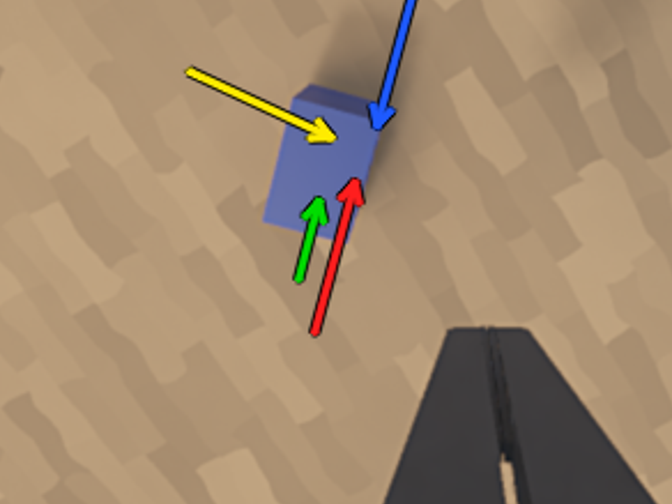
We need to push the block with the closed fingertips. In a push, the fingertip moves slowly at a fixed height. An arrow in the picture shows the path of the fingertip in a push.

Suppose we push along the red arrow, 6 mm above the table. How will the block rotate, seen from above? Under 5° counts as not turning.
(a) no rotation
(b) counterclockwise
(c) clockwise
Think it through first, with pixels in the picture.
The push goes from (314, 332) to (355, 182).
In the picture, it goes mostly up.
The center of mass is at (327, 160). Projected to the push's height, it's at (331, 154).
The push's line passes right of the center of mass.
Pushing up, right of the center of mass, turns it counterclockwise.
Answer: b
